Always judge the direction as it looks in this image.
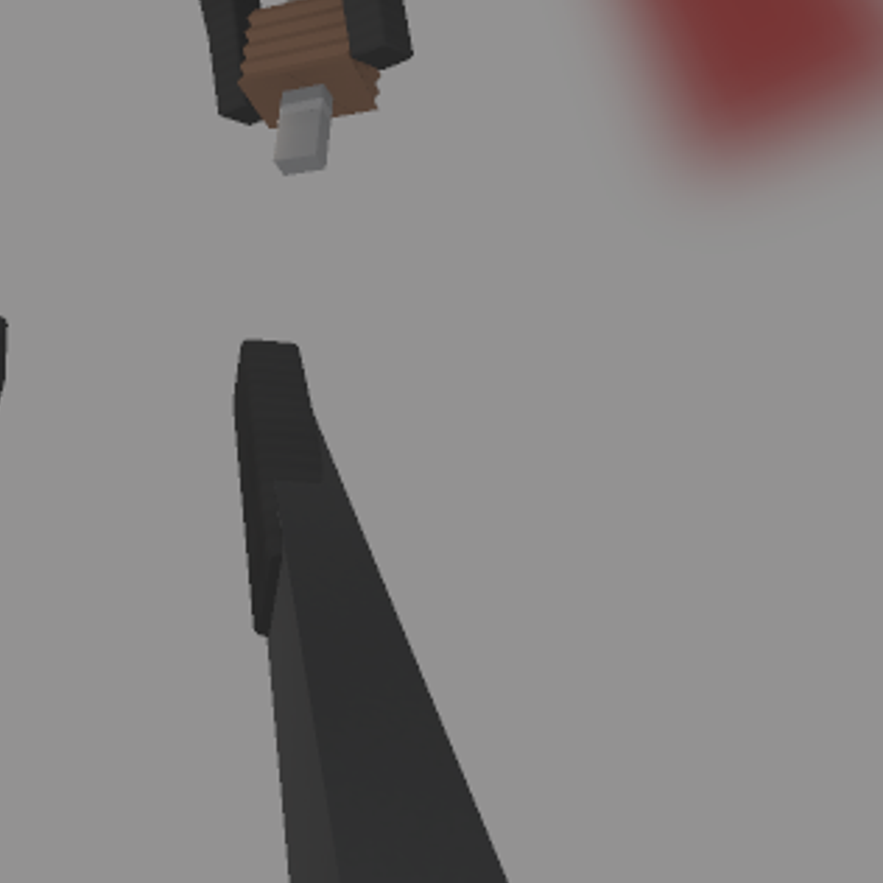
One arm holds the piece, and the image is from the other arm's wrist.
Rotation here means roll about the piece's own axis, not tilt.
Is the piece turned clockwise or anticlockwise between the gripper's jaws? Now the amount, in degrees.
14° clockwise
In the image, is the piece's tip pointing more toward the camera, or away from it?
Toward
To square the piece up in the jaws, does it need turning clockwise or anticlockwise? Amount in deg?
14° anticlockwise
